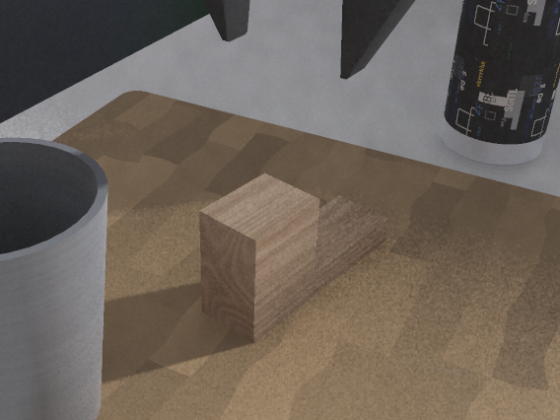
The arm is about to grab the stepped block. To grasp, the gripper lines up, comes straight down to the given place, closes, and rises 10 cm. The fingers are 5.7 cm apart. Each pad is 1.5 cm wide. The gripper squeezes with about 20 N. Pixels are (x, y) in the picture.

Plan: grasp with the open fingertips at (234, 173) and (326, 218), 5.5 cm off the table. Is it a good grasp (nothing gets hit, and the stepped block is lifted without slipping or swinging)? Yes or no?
Yes
